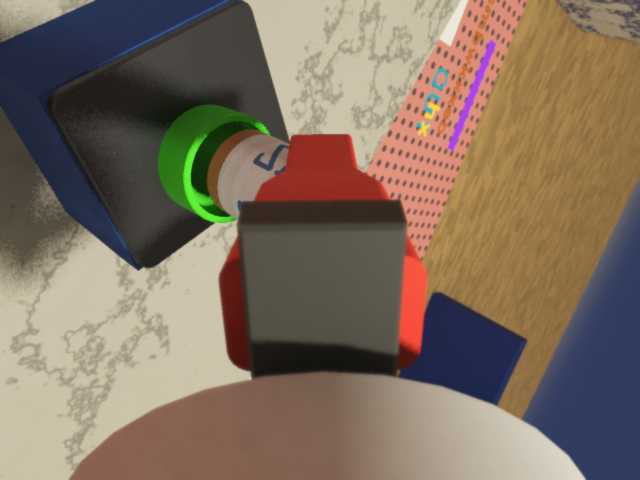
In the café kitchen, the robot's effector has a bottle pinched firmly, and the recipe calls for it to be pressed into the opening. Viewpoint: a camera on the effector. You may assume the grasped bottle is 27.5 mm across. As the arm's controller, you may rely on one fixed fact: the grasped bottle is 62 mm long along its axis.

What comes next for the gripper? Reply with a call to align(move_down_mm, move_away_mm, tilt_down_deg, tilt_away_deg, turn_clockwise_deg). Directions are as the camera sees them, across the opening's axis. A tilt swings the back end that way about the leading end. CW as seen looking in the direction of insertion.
align(1.0, -1.1, -4, -1, 0)
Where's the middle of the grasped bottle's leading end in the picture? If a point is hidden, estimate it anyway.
(240,169)
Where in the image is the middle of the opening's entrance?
(233,170)
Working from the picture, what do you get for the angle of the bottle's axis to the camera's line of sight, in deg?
42
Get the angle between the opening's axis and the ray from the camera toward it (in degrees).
40
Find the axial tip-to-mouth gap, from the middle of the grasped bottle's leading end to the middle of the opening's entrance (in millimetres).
1.9
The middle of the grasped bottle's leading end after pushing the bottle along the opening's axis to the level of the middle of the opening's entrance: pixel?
(237,168)
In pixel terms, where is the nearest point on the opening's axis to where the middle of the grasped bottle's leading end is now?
(236,171)
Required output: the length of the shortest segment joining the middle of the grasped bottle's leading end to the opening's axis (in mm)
1.5
